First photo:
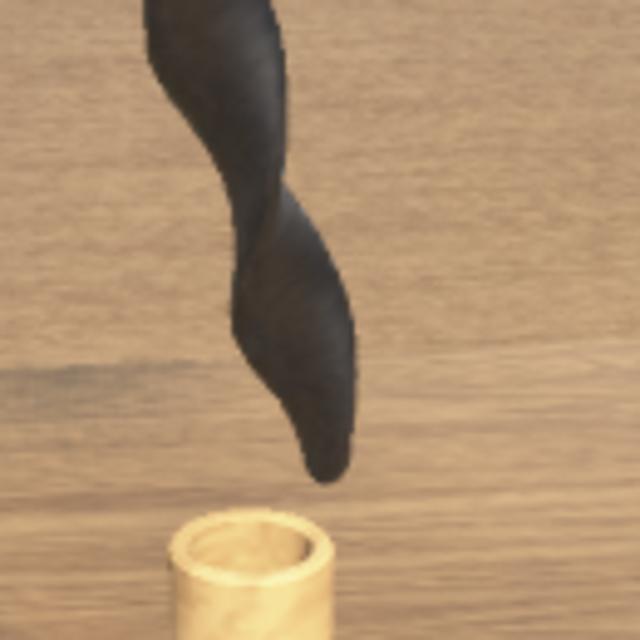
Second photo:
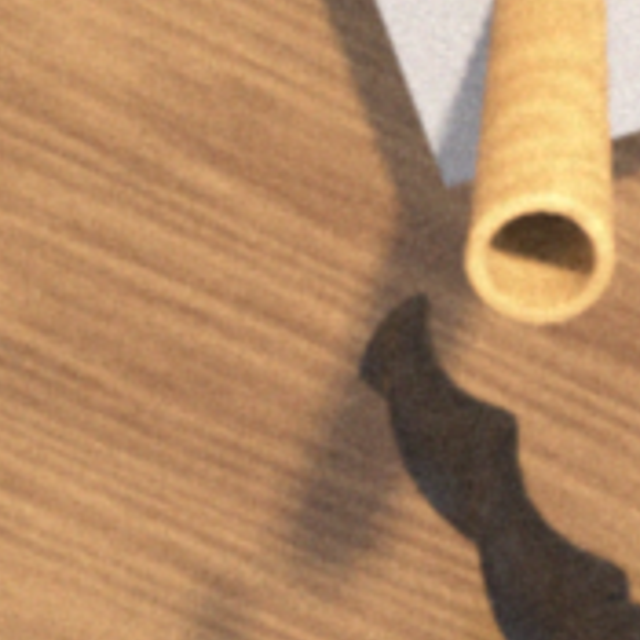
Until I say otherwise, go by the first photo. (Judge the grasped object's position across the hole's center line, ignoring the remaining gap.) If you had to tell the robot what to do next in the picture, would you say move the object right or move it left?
I'd say move it left.

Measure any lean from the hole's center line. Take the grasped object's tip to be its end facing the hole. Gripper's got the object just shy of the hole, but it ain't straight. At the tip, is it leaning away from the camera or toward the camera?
Away

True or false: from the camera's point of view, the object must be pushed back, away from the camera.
False

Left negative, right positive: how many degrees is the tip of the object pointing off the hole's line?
14°

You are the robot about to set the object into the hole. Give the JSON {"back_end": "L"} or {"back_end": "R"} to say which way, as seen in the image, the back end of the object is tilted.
{"back_end": "L"}

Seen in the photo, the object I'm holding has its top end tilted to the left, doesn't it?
Yes
